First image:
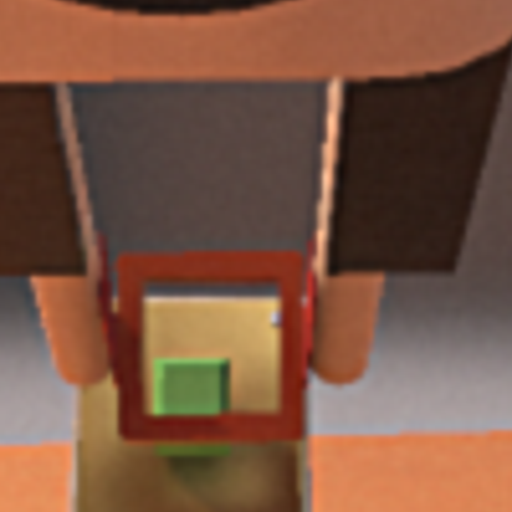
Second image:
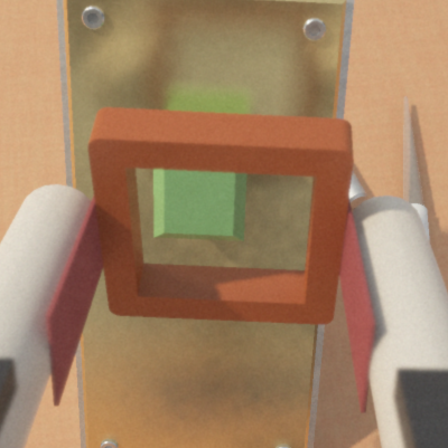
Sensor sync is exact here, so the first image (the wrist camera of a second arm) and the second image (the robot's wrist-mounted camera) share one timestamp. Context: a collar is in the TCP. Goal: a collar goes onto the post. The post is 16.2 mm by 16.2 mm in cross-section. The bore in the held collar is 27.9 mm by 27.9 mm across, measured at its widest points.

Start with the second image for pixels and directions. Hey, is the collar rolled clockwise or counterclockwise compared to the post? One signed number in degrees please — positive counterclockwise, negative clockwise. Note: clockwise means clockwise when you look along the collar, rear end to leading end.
1
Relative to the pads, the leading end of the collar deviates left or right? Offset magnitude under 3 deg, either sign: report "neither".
neither
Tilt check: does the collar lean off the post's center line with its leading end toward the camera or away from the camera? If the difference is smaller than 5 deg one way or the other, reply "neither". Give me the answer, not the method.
toward
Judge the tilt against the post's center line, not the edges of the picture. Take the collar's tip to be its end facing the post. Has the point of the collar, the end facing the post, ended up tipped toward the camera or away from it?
Toward the camera
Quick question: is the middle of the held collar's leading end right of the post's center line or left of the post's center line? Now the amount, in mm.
4.3 mm right
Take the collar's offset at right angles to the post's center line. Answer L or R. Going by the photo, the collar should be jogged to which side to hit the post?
L
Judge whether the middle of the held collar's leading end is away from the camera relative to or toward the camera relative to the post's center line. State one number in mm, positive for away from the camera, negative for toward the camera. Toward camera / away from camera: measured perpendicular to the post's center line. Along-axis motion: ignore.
-4.6
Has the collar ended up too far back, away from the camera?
No
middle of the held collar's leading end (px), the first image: [212, 350]
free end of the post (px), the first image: [190, 389]
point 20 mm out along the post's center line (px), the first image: [187, 348]
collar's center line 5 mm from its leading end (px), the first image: [211, 347]
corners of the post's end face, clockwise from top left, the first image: [163, 362], [219, 363], [219, 415], [161, 415]
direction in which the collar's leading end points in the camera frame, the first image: [0.05, 0.05, 1.00]
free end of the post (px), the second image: [199, 203]
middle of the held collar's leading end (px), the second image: [224, 207]
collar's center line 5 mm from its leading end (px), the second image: [222, 228]
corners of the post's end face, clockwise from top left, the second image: [164, 169], [235, 172], [233, 235], [164, 232]
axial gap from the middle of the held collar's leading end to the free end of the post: 10.1 mm
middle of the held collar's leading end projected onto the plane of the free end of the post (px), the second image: [226, 182]
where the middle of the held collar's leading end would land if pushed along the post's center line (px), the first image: [213, 371]
